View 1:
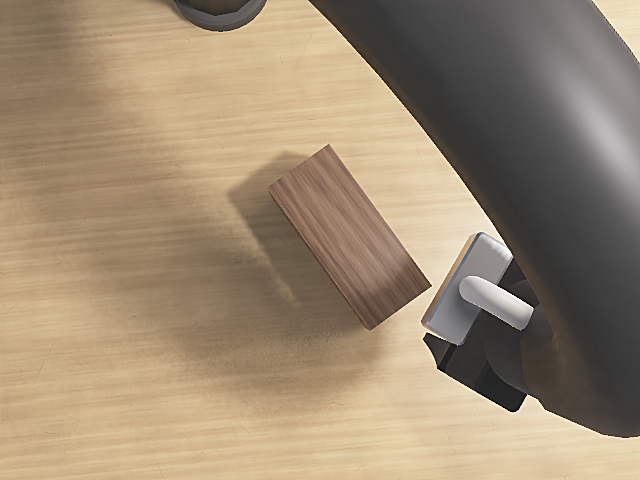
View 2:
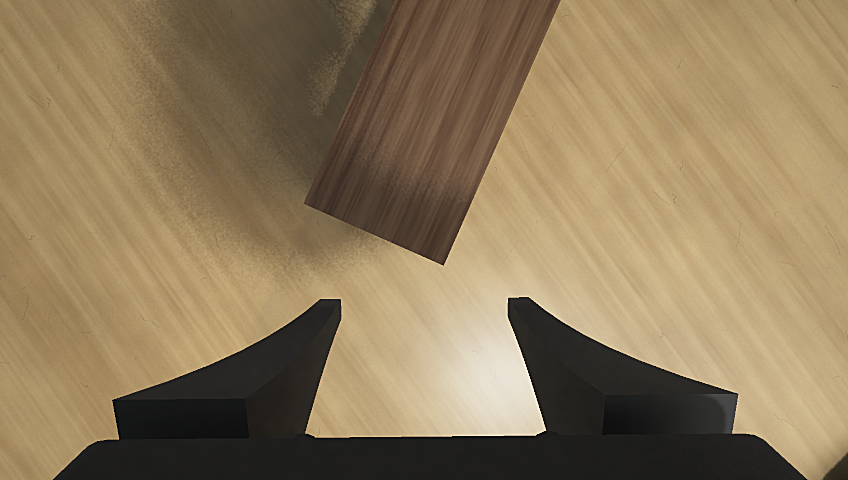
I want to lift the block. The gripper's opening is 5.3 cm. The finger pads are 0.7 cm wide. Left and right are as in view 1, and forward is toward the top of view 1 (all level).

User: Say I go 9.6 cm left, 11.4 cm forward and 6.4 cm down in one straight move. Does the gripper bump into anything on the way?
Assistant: Yes.
